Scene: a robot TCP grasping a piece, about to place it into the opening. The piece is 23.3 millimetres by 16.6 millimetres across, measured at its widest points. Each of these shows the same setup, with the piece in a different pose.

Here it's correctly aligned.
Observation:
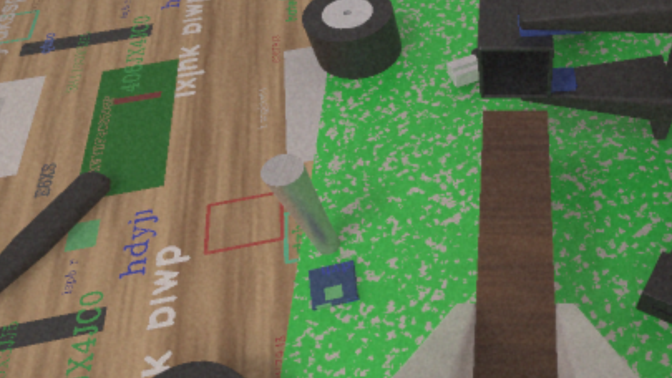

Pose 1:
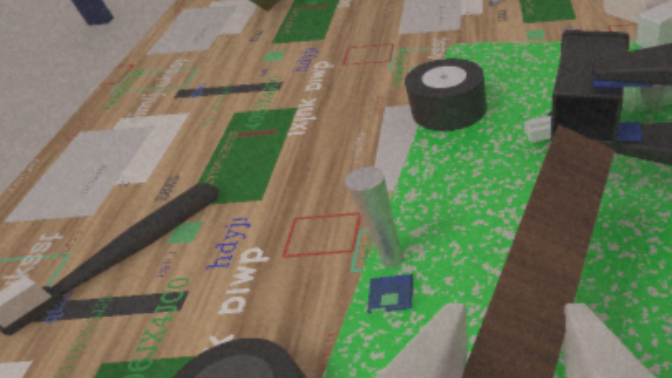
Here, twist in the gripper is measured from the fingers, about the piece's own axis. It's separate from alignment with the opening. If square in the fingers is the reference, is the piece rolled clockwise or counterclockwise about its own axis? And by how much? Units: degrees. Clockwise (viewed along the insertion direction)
15.9° clockwise
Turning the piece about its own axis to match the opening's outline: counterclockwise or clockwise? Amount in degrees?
18.3° counterclockwise
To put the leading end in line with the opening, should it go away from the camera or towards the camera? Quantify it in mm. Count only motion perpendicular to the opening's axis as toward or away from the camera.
5 mm away
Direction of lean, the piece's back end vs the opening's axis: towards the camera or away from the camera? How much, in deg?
3.7° away
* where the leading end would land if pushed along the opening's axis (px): [585, 109]

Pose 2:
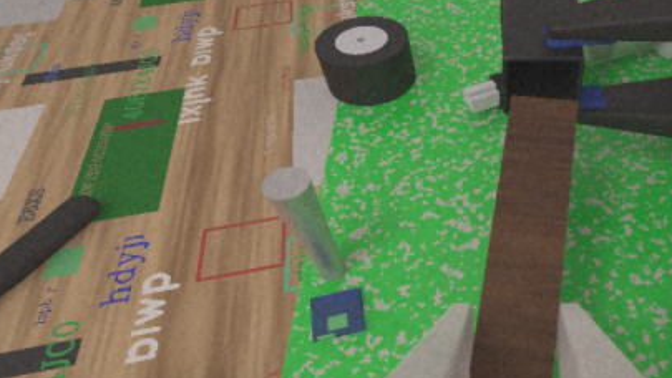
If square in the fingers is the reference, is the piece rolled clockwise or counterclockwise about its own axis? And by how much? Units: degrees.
0.6° counterclockwise
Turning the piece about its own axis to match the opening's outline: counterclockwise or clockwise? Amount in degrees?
0.0°
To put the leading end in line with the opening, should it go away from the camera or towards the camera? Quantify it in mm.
3 mm towards
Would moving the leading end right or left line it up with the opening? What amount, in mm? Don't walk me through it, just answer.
0 mm
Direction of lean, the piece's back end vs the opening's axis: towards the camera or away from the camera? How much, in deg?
9.5° away
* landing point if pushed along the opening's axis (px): [543, 94]

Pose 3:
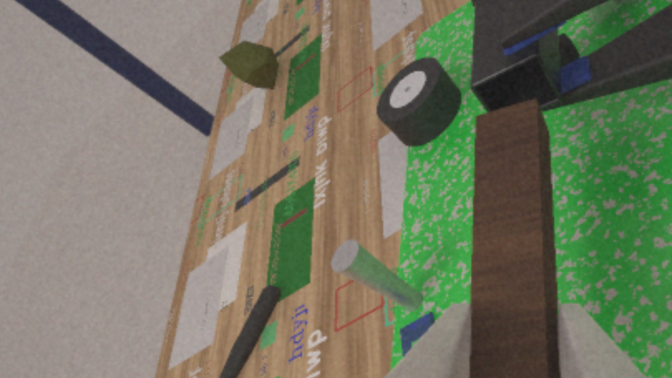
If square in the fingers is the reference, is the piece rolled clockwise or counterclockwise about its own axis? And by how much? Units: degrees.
19.0° counterclockwise
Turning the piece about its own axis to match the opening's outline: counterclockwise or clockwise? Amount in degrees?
9.0° counterclockwise
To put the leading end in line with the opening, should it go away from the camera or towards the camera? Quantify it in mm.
1 mm away
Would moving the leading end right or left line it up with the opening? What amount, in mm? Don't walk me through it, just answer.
1 mm right
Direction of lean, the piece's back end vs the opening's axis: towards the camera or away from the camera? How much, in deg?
1.3° away
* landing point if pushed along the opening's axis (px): [513, 91]

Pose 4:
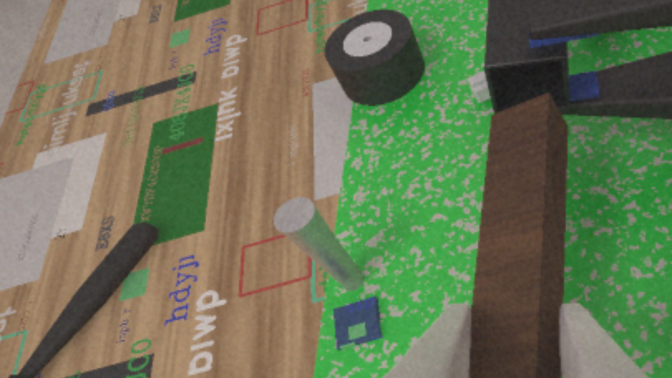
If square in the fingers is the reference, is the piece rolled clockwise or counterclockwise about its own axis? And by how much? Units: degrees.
28.7° counterclockwise
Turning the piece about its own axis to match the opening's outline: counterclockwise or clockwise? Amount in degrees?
20.3° clockwise
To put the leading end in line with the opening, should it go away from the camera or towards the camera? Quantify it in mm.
4 mm towards
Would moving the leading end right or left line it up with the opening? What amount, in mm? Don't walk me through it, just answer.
1 mm left
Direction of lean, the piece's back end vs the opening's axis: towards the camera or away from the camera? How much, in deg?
1.8° away
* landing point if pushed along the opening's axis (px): [530, 99]
